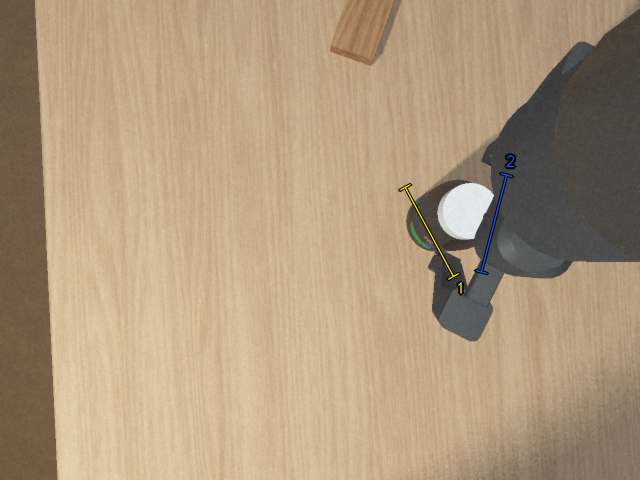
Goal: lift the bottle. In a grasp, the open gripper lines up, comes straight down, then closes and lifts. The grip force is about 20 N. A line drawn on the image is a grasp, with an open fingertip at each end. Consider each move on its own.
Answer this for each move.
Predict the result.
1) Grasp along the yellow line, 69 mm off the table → It slips out as the fingers close.
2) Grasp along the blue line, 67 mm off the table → It slips out as the fingers close.
